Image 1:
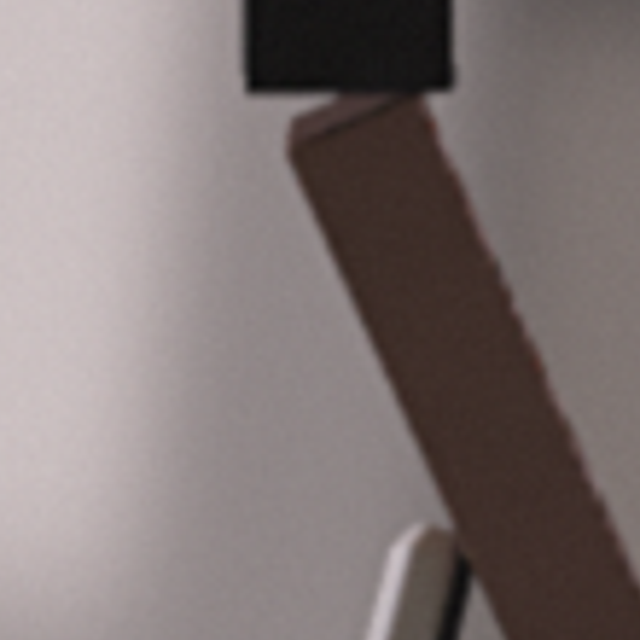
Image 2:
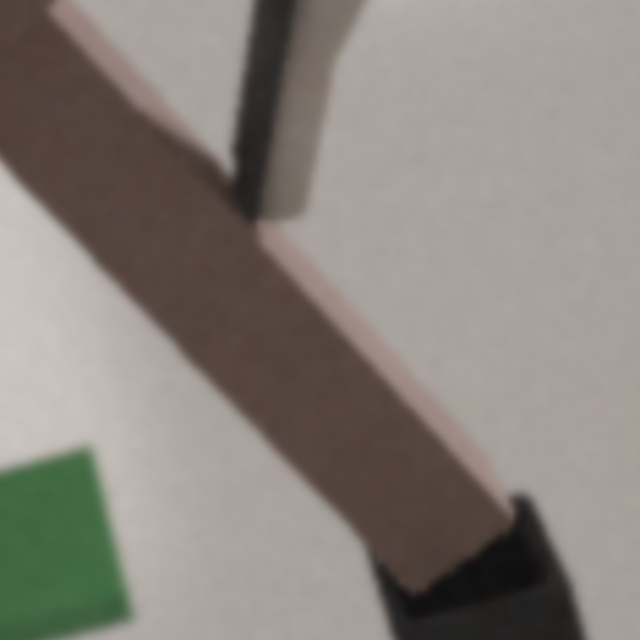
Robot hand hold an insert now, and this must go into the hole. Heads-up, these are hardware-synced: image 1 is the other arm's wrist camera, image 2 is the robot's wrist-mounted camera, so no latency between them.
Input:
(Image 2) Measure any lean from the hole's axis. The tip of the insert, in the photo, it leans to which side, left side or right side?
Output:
right
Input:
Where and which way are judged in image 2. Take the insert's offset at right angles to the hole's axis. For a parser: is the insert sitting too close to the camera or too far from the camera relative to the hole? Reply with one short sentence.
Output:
It is too far from the camera.
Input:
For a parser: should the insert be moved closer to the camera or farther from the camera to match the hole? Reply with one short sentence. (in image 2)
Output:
It should be moved closer to the camera.
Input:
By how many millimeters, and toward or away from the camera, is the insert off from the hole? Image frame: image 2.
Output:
1.6 mm away from the camera.
